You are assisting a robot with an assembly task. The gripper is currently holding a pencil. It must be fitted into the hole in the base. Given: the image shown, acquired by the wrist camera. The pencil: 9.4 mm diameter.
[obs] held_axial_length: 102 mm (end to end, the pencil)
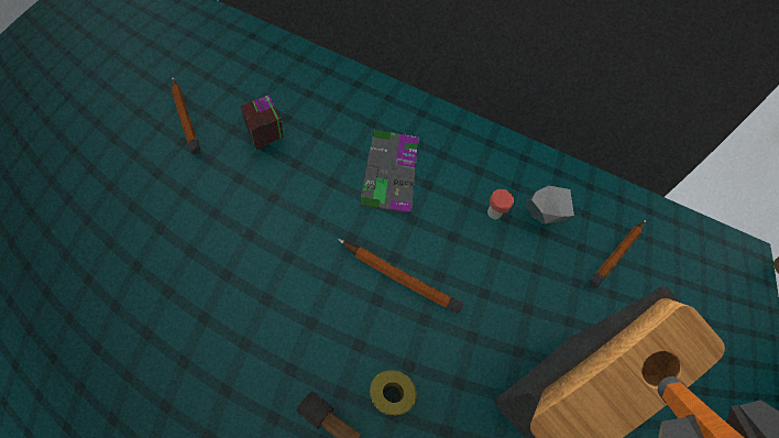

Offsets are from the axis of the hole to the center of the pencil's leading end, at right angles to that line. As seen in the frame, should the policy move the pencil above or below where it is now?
Above

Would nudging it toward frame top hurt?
No

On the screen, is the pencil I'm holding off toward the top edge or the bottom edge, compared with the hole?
bottom

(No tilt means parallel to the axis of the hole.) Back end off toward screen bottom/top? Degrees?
Toward screen top, 4°
